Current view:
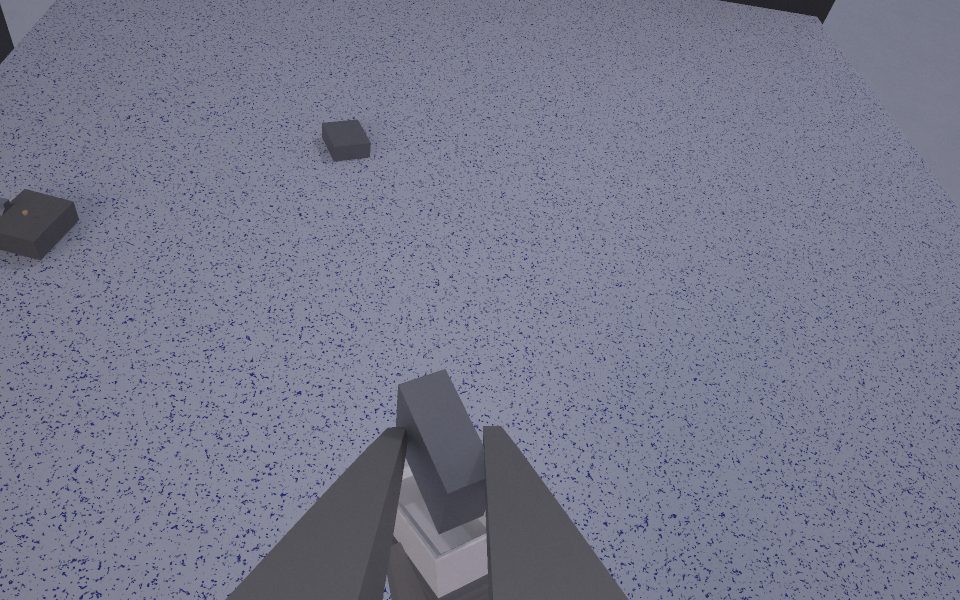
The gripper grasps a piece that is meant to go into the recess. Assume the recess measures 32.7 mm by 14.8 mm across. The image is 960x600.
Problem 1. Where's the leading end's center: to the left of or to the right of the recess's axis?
right

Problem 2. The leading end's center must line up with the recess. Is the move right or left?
left

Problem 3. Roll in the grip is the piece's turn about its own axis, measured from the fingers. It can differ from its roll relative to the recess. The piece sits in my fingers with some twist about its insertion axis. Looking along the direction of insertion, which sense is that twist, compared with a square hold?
Counterclockwise

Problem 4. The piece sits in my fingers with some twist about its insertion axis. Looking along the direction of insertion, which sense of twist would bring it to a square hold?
Clockwise

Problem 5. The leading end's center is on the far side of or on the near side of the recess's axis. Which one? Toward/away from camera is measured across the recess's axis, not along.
near side

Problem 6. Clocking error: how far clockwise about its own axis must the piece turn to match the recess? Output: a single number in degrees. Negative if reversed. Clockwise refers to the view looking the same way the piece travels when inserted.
-5

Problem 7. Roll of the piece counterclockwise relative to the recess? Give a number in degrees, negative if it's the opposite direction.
-5

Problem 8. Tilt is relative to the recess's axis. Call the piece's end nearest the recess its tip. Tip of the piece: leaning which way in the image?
Left

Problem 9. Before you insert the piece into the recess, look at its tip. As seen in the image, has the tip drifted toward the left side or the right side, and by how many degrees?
The left side, 6 degrees

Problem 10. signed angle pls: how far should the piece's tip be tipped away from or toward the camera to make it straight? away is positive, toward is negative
-29°

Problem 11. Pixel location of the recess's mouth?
[435, 501]

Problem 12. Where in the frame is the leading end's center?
[438, 473]

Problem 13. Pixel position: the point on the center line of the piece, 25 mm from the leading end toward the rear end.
[445, 432]

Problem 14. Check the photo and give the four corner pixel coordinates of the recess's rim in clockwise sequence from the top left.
[387, 479], [431, 462], [488, 525], [440, 548]

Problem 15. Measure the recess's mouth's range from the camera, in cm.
21.1 cm

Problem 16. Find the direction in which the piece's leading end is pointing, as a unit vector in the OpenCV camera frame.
[-0.12, 0.59, 0.80]

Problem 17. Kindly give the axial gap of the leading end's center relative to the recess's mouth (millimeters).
11.9 mm

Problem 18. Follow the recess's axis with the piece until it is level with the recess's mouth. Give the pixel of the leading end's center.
[440, 507]

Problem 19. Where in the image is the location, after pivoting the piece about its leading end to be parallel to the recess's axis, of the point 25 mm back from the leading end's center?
[432, 395]

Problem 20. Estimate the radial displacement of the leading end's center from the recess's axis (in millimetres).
2.9 mm
